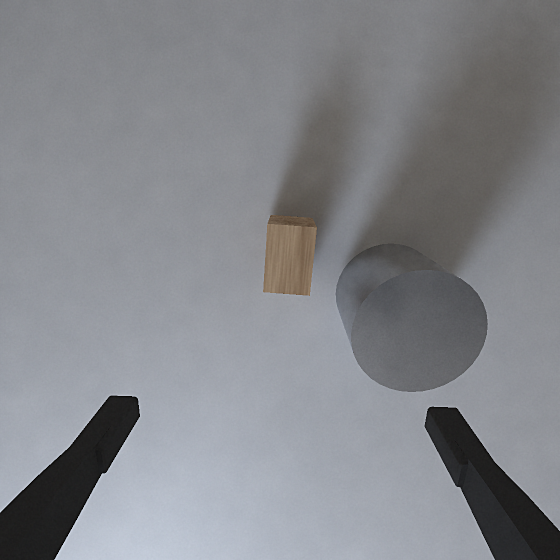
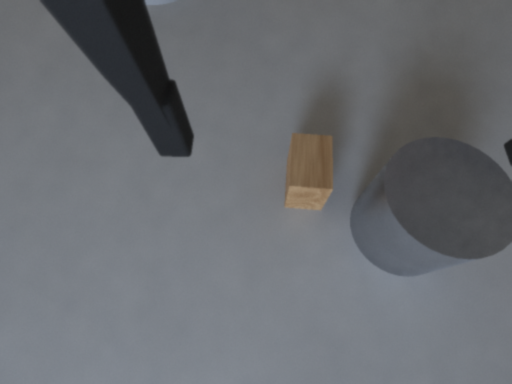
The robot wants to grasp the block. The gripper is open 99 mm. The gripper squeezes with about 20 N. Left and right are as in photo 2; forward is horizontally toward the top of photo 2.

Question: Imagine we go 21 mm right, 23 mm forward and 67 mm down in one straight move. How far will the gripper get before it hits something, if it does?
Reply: About 53 mm
